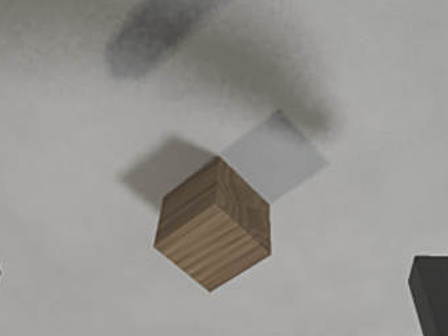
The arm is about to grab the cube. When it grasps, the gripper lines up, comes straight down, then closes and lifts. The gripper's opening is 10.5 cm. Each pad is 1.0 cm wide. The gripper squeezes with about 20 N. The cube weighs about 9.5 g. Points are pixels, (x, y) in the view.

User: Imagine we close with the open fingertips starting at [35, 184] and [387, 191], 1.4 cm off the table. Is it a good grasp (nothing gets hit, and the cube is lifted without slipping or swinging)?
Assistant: No.
